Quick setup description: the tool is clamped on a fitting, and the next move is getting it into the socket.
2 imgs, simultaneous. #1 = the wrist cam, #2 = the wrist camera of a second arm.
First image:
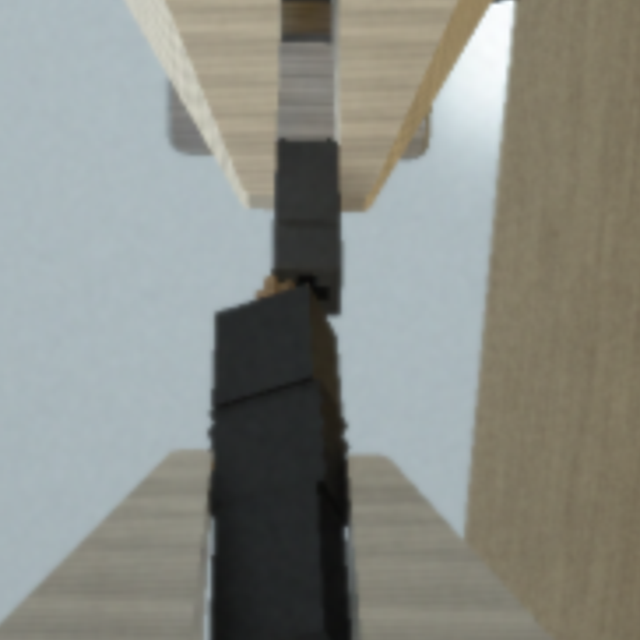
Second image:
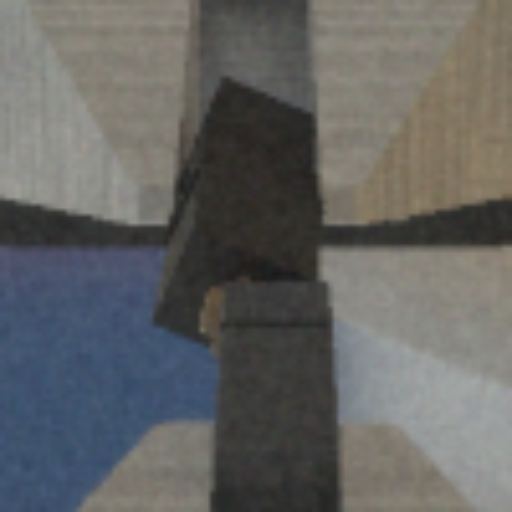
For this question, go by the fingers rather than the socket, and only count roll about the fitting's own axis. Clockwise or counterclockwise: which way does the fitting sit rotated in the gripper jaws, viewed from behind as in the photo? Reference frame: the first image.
Counterclockwise
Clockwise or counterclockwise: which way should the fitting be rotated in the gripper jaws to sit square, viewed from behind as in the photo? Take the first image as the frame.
Clockwise
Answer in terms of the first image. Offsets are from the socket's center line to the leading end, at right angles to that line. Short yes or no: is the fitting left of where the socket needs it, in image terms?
Yes
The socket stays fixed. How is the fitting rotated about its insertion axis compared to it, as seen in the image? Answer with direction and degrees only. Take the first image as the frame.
counterclockwise 23 degrees
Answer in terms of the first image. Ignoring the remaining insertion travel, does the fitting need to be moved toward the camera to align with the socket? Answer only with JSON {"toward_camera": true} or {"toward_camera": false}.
{"toward_camera": false}
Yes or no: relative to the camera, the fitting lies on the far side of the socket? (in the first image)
No
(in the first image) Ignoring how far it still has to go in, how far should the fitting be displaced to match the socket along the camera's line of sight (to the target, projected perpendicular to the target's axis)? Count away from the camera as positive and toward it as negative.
+0.8 mm
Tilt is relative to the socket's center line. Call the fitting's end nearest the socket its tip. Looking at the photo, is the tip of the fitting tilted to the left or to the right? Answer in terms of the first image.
To the left.
